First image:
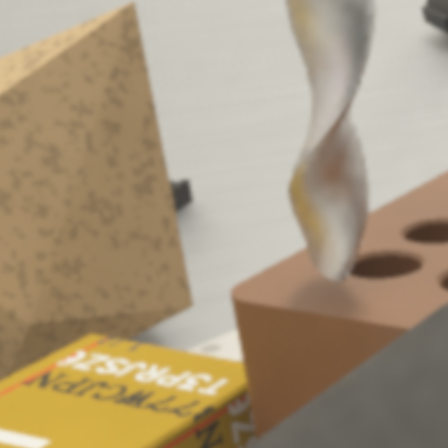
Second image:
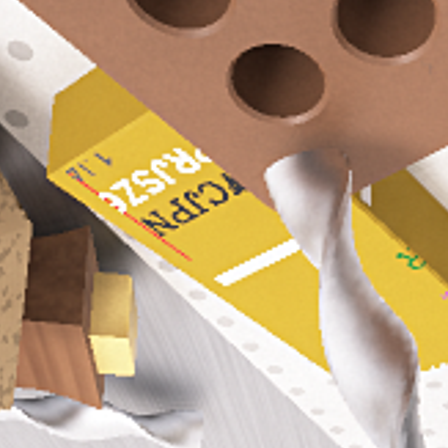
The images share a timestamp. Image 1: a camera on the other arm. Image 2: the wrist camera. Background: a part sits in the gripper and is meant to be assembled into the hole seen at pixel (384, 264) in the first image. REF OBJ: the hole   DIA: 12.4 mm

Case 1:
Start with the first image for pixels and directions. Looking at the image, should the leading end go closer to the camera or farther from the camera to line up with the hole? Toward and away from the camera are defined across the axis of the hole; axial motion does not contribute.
Farther
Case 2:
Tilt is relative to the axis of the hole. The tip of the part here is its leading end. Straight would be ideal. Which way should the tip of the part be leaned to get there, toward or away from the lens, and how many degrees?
Toward the lens, 17°
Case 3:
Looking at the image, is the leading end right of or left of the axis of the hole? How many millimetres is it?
Left, 9 mm
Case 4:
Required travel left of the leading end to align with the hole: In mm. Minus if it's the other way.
-9
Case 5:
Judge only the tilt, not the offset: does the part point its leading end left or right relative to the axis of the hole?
Left
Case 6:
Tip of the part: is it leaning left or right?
Left.
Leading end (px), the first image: (328, 259)
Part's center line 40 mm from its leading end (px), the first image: (330, 20)
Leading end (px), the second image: (305, 166)
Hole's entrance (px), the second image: (278, 86)
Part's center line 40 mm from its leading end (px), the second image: (391, 408)
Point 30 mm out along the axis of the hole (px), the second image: (270, 286)
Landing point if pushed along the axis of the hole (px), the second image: (306, 142)
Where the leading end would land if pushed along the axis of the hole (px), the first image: (331, 281)
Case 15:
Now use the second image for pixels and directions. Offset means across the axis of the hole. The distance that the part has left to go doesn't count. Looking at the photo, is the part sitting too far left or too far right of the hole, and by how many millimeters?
Too far right, 4 mm
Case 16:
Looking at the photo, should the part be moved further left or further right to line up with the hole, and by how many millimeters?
Further left, 4 mm
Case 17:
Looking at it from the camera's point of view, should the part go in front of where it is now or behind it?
front
